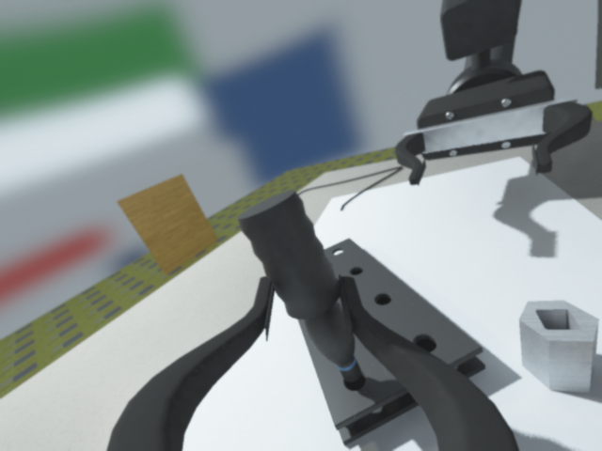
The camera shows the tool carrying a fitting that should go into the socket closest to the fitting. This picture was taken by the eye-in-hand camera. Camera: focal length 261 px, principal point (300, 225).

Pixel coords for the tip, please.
(352, 373)

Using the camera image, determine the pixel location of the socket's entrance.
(354, 379)

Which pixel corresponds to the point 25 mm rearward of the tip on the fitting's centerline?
(330, 330)

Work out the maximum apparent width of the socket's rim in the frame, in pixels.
22

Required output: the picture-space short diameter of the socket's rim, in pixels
20

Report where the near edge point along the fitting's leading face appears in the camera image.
(355, 381)

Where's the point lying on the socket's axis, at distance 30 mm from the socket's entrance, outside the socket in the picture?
(334, 331)

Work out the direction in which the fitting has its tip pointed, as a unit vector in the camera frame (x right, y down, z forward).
[0.41, 0.87, 0.28]

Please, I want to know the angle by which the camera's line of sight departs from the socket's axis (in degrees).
37

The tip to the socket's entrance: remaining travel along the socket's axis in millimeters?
5.7 mm

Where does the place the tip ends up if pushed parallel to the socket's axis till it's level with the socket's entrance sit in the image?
(355, 381)

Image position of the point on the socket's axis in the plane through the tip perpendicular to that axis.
(351, 371)

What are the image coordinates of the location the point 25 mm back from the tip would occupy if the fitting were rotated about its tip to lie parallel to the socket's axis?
(334, 332)

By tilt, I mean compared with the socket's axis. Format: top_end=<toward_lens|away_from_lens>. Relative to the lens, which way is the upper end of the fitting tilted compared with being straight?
top_end=away_from_lens

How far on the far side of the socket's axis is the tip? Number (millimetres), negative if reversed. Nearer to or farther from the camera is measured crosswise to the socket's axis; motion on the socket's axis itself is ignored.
-1.2
